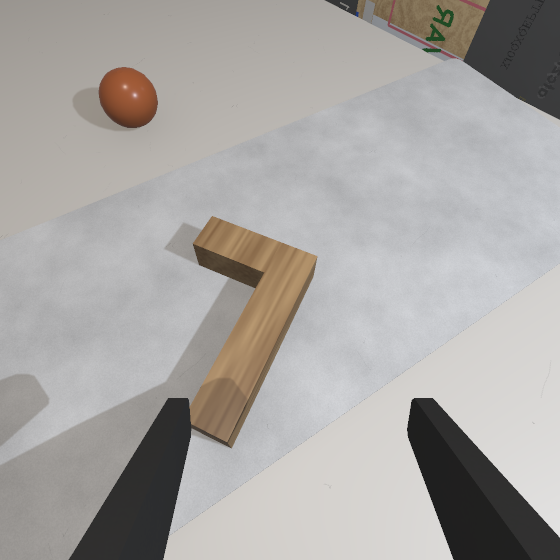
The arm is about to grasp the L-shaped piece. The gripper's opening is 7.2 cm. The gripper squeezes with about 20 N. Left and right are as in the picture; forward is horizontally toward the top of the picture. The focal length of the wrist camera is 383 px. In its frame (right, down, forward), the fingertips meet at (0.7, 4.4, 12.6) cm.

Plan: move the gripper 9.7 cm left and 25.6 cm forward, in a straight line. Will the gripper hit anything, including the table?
No.

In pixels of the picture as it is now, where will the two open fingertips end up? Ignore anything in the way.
(87, 7) and (197, 10)

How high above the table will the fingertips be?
9.3 cm
